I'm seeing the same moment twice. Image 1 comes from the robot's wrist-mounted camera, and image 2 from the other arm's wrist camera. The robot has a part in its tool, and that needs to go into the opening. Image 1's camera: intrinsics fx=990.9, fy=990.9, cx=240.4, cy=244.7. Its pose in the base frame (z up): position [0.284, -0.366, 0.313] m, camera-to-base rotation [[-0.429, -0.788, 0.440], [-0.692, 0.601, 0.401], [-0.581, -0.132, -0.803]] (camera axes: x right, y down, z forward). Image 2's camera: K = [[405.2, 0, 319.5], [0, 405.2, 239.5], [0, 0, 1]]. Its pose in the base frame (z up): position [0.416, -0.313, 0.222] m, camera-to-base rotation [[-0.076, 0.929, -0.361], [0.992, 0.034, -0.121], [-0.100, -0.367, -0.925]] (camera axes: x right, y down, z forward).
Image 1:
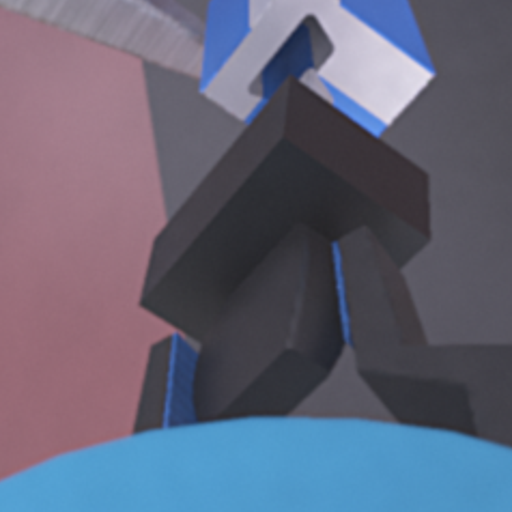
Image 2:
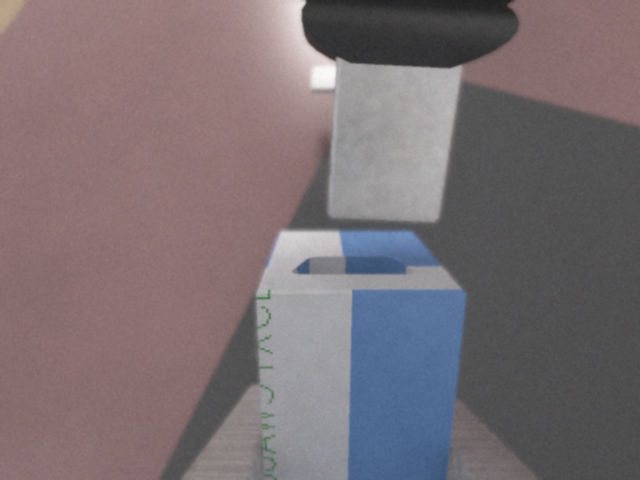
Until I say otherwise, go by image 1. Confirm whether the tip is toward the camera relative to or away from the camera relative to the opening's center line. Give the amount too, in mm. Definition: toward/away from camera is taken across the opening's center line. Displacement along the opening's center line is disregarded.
6.8 mm away
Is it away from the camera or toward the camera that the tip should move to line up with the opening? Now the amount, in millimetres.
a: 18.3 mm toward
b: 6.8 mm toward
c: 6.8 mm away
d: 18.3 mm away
b
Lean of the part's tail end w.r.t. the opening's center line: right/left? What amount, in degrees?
5° left
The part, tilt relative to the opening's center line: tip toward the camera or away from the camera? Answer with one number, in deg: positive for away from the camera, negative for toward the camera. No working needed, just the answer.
1
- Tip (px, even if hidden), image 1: (296, 114)
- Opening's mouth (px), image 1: (294, 64)
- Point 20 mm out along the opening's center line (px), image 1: (298, 108)
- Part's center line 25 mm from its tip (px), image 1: (289, 176)
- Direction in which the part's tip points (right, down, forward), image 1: [0.09, -0.54, 0.83]
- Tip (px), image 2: (380, 213)
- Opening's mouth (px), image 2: (351, 264)
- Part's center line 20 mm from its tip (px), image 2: (392, 96)
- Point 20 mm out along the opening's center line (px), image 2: (354, 149)
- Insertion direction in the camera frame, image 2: [0.00, 0.96, 0.27]
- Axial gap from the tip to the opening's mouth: 8.3 mm
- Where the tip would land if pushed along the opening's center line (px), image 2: (378, 257)
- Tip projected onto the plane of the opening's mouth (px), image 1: (294, 96)
